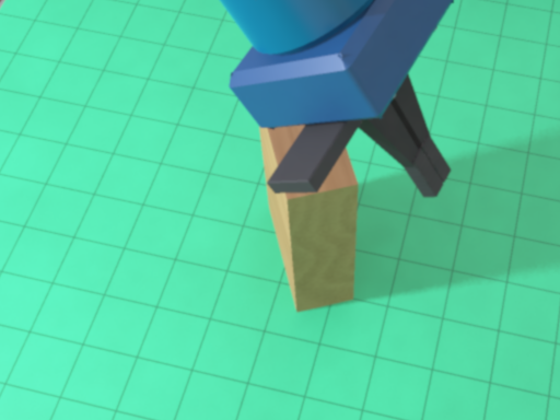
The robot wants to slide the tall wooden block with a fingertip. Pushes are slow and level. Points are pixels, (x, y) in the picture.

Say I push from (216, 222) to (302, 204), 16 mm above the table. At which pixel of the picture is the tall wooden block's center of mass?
(307, 197)

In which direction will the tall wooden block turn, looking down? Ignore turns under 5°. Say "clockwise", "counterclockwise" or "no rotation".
clockwise
